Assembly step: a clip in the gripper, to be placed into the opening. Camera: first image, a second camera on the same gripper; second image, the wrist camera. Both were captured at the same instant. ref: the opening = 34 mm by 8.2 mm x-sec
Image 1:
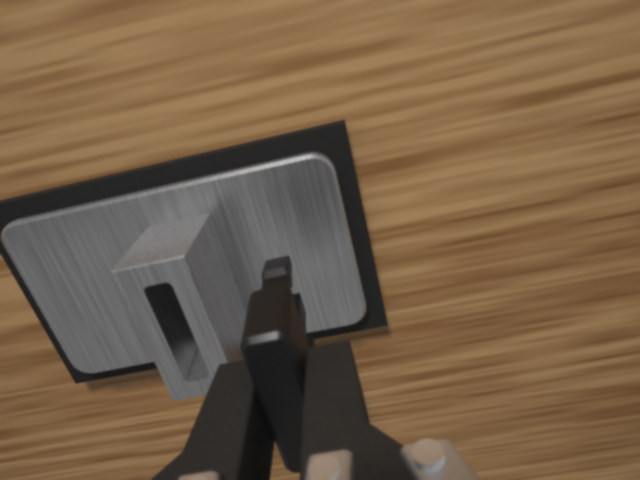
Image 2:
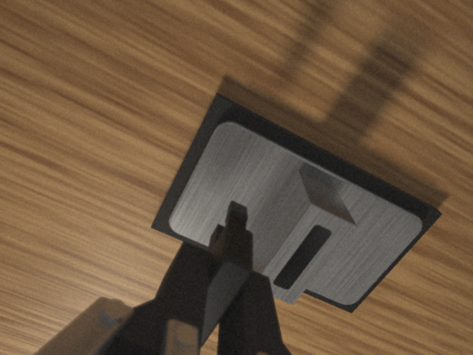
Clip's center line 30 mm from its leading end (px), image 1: (288, 378)
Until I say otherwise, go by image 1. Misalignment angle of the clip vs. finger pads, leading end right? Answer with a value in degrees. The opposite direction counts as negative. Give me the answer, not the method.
-3
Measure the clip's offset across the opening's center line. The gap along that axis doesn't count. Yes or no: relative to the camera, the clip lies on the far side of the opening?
No
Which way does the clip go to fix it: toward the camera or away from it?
Away from the camera, 20.8 mm.
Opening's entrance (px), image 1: (178, 334)
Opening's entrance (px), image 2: (301, 258)
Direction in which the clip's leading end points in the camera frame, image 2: [0.05, -0.40, 0.92]
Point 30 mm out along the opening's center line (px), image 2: (316, 317)
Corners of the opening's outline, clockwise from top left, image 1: (142, 287), (170, 281), (211, 377), (185, 382)
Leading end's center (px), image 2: (222, 232)
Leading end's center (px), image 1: (291, 304)
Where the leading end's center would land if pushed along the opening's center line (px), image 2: (222, 231)
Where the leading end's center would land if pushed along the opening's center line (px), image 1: (291, 302)
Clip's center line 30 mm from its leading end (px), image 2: (213, 286)
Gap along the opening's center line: 0.9 mm
